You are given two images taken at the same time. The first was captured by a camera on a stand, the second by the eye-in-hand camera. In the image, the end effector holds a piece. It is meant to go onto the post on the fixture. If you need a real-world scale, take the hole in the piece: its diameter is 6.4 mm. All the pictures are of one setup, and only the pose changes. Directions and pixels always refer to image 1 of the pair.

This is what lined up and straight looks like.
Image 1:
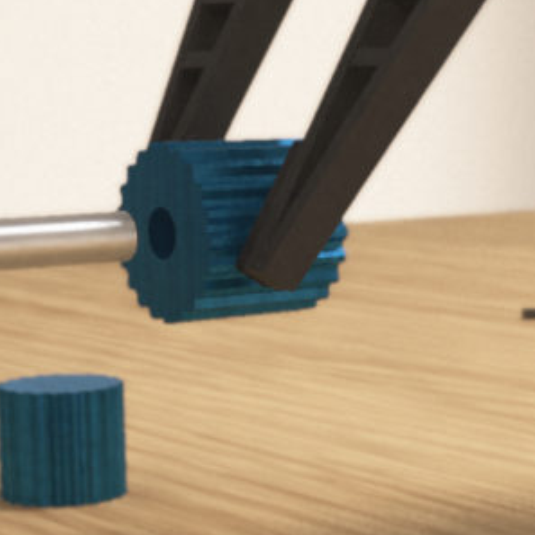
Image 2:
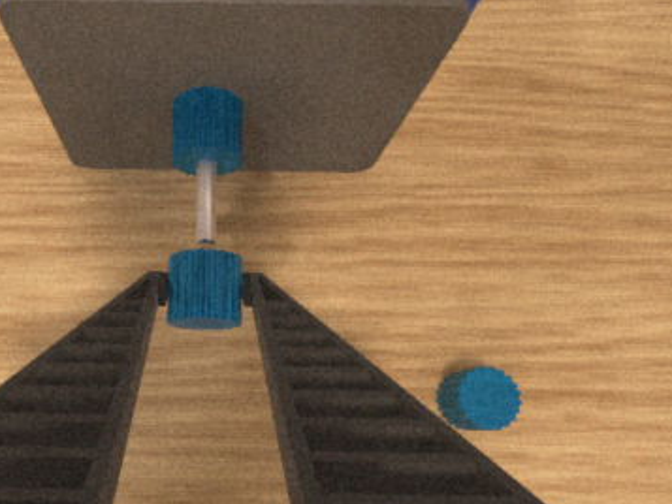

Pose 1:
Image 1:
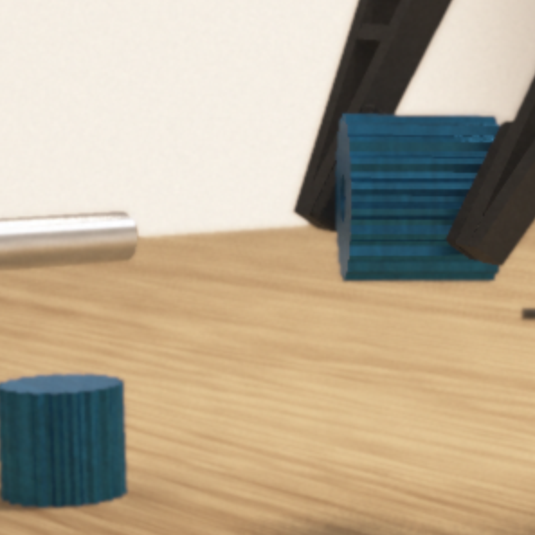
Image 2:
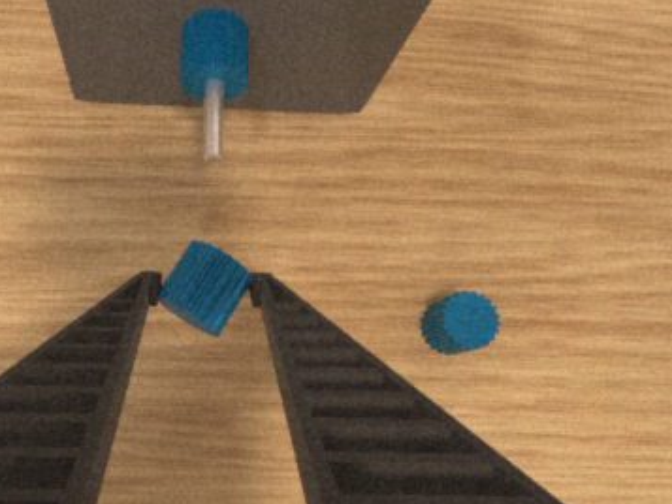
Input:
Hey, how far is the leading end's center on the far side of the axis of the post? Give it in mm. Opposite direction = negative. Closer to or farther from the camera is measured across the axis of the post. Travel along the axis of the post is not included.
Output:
2.5
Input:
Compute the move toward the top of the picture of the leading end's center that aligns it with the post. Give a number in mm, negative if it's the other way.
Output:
-3.0
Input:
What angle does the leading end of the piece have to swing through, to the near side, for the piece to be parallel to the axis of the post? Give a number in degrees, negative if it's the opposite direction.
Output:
30.8
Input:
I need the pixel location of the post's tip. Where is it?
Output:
(129, 235)
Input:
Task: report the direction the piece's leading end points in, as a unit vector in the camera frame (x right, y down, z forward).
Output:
[-0.99, 0.01, -0.14]
